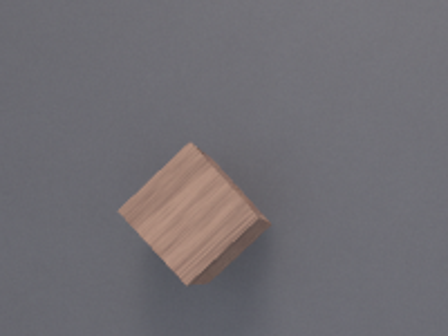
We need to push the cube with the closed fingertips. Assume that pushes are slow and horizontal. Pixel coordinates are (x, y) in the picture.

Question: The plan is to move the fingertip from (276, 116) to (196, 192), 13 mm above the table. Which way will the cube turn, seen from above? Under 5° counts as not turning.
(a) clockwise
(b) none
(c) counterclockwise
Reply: c
